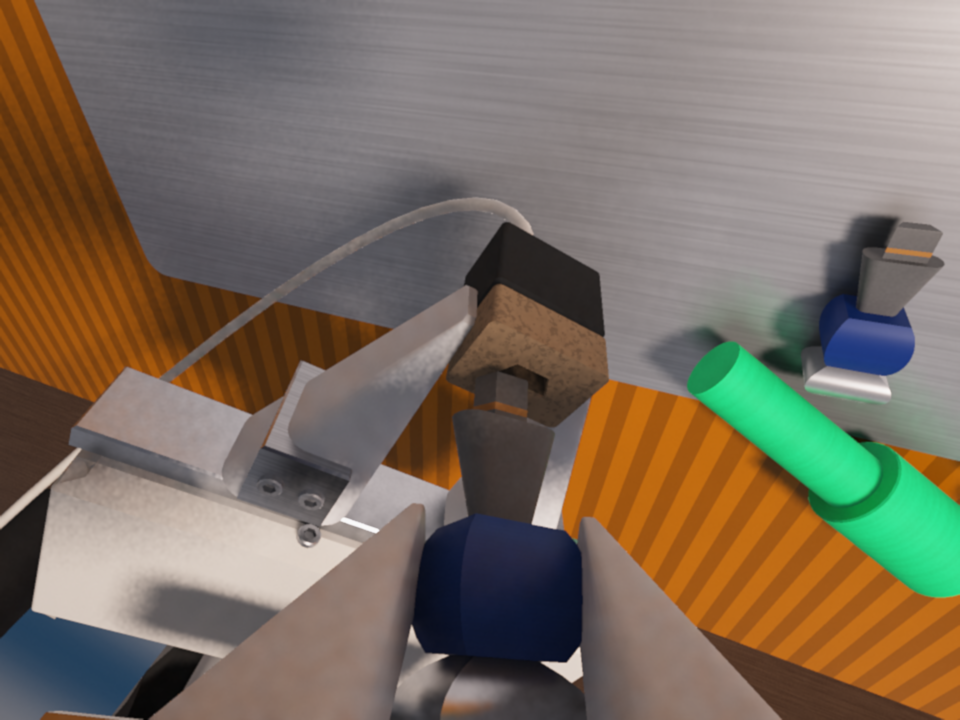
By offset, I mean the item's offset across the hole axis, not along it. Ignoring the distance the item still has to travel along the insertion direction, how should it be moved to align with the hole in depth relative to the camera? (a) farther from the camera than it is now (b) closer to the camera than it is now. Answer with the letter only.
a

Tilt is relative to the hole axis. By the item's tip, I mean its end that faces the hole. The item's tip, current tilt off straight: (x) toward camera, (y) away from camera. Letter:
x

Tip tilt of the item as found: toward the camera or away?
As found, the tip is tilted 16° toward the camera.

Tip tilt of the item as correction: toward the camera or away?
As correction, the tip should be tilted 16° away from the camera.

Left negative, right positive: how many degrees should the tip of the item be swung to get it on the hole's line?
2°

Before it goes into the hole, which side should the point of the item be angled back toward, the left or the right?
It should be angled back toward the right.

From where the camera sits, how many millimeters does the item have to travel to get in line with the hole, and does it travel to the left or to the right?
3.1 mm, to the right

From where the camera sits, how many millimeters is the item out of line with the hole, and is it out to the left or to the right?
3.1 mm, to the left

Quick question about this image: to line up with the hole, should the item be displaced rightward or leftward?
It should be displaced rightward.
